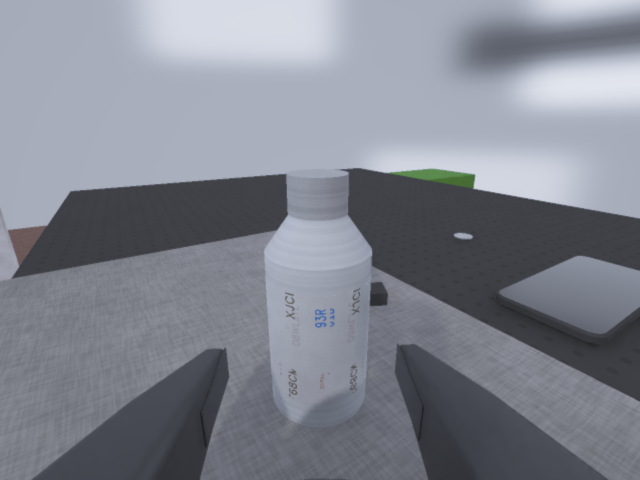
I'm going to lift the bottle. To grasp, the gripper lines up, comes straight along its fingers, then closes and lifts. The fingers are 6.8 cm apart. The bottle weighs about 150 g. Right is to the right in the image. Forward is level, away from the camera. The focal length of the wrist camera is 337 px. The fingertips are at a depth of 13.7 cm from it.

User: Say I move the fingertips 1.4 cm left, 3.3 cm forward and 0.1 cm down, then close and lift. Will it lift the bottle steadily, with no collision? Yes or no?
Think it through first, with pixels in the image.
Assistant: Open fingertips: (216, 318) and (353, 316)
Their height above the table: 5.1 cm
Way in: a finger hits the bottle at (357, 316).
Answer: No

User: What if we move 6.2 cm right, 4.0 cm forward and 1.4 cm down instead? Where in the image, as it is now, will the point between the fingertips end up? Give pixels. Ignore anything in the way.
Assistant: (430, 331)

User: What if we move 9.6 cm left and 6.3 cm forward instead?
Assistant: (149, 288)

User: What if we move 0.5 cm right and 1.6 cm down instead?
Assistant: (323, 391)

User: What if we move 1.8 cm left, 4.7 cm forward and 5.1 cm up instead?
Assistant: (276, 210)

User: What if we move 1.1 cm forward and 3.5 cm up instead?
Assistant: (311, 270)

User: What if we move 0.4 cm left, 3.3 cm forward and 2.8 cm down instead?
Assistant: (307, 362)

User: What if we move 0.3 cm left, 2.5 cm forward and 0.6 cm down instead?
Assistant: (306, 336)

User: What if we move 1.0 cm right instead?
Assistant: (336, 360)
